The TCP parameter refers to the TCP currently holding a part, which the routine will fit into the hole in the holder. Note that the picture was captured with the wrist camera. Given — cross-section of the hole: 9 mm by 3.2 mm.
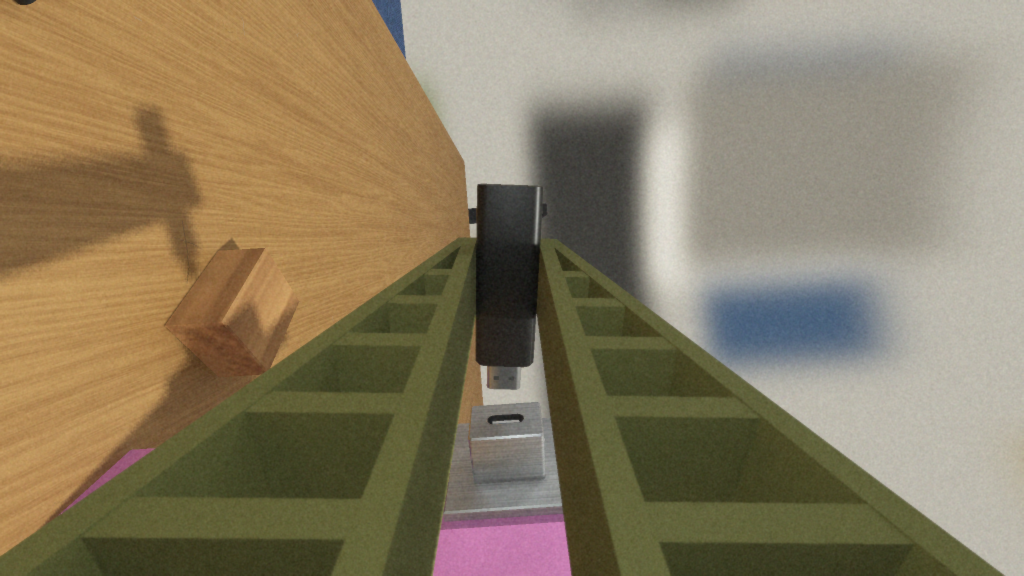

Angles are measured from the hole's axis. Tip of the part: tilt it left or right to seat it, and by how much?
Right by 6°
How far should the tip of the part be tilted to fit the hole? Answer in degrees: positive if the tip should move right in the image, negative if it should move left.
+6°
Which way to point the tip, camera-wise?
Away from the camera.
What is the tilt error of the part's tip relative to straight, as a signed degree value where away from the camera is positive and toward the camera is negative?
-5°
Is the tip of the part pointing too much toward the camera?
Yes
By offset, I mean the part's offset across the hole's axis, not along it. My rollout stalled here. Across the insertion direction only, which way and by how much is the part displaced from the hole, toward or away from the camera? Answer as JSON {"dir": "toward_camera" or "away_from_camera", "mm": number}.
{"dir": "away_from_camera", "mm": 3}
